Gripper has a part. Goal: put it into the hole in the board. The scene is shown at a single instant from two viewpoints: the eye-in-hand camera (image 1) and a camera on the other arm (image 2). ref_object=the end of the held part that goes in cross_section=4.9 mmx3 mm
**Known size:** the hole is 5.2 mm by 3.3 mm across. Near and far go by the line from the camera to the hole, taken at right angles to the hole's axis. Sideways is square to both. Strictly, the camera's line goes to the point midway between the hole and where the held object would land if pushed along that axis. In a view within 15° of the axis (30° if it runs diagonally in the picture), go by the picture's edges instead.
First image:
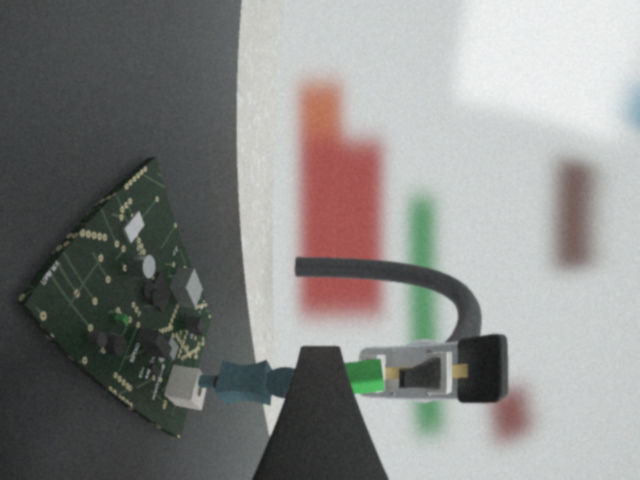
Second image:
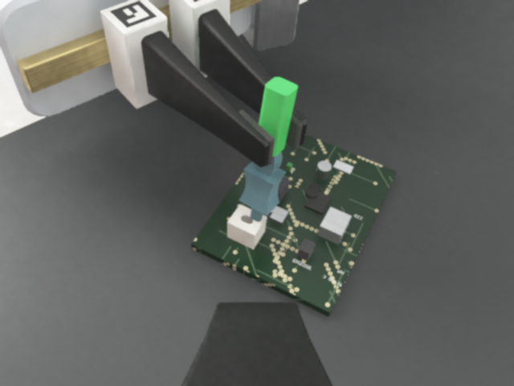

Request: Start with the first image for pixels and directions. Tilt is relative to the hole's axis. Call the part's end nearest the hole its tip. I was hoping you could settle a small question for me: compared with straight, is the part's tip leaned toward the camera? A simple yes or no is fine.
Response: No
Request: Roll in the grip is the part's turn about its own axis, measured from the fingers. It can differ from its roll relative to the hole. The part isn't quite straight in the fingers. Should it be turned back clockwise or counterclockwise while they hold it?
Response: It should be turned back clockwise, 19 degrees.
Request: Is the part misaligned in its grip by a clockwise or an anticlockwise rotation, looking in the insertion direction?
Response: Anticlockwise
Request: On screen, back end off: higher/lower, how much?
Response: Higher, 4°
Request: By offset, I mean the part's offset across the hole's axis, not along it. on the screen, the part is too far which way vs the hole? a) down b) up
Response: b
